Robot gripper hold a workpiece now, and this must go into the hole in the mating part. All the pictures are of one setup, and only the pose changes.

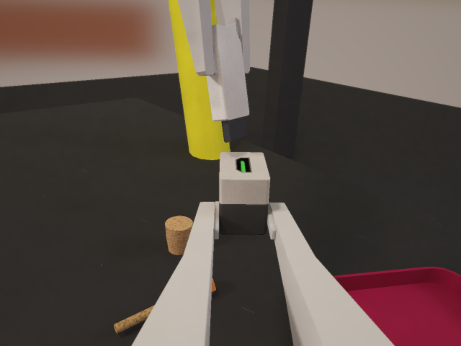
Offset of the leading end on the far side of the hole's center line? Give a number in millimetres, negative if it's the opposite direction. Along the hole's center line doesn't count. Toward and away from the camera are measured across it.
12.1
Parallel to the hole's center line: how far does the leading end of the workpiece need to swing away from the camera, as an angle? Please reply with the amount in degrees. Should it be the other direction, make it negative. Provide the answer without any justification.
12
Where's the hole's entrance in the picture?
[243, 164]
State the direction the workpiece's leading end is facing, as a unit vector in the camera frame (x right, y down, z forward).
[0.13, 0.97, 0.21]

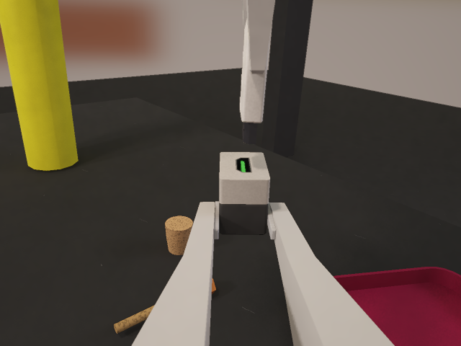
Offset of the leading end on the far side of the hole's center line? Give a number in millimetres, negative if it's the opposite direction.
0.1
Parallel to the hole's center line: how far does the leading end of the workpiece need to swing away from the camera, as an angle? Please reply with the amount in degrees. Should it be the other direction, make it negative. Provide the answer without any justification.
0
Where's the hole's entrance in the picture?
[243, 164]
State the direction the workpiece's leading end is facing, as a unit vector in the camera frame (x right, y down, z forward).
[-0.05, 0.91, 0.41]

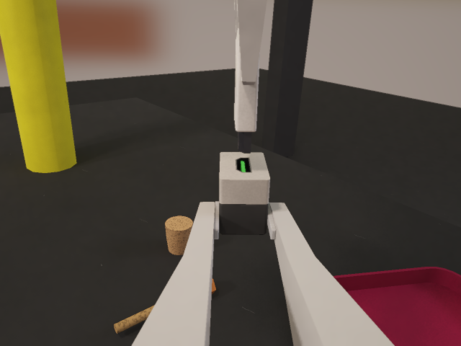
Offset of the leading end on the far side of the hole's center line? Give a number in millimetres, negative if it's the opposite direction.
0.0
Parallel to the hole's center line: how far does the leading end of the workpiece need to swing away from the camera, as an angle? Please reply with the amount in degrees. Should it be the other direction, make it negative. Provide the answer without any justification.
0
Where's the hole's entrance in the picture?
[243, 164]
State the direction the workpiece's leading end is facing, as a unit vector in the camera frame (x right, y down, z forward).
[-0.02, 0.91, 0.41]

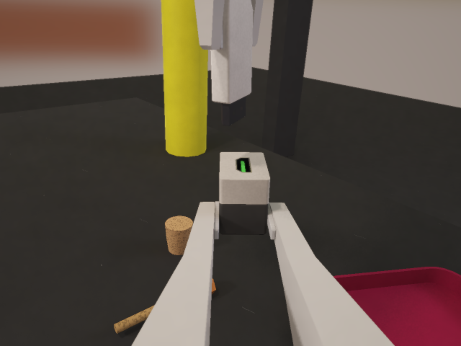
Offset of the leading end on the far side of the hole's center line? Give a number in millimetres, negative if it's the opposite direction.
3.5
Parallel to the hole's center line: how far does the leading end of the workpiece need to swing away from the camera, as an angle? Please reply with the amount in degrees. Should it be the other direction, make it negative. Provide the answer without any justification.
-2
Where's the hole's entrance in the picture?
[243, 164]
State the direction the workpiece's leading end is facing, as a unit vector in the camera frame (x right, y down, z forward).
[0.00, 0.90, 0.43]

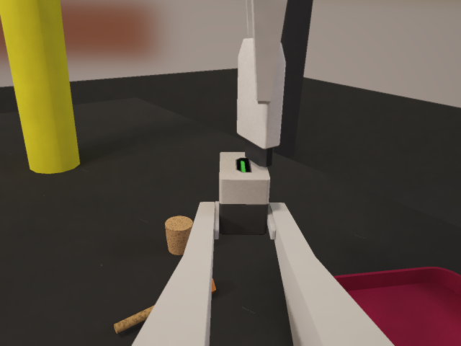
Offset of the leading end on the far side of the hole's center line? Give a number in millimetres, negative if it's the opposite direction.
0.5
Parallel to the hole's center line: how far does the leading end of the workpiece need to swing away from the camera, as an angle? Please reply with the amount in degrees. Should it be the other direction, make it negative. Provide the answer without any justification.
-3
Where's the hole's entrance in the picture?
[243, 164]
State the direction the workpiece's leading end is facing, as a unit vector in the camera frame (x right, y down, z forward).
[-0.01, 0.89, 0.46]
